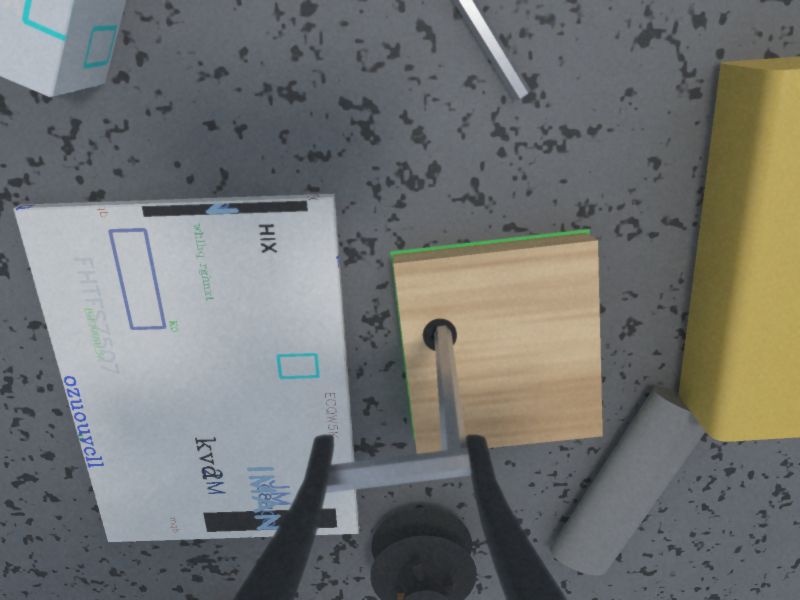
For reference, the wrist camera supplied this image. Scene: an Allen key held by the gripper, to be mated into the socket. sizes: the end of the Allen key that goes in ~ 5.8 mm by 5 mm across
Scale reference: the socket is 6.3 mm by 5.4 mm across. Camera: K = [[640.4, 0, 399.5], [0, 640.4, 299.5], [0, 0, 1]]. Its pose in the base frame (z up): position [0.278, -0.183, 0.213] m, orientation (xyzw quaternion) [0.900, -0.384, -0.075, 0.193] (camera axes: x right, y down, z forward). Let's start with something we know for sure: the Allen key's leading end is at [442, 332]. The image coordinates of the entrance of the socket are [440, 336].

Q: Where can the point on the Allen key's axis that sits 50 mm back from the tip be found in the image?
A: [449, 396]
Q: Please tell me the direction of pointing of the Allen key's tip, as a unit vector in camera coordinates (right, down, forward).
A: [0.03, -0.29, 0.96]
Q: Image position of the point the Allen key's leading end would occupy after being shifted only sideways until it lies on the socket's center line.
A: [440, 338]
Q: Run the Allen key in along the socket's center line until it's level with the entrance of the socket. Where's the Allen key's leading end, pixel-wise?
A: [442, 330]
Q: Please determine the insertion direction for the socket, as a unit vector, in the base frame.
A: [-0.07, -0.09, -0.99]
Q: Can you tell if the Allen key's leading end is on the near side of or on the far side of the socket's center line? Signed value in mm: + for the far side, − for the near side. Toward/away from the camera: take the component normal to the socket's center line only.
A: -1.9
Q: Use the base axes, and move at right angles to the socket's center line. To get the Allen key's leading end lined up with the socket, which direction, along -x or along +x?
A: -x
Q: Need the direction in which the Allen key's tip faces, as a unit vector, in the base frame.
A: [-0.06, -0.12, -0.99]
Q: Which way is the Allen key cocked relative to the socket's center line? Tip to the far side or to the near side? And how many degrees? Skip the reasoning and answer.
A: far side, 1°
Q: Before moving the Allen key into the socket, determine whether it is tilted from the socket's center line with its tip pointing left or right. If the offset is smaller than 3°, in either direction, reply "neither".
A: neither
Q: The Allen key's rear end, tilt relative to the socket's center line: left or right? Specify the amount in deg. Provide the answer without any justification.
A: left, 1°
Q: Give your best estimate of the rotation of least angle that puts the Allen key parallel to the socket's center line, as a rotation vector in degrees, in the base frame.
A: [2, 1, 0]
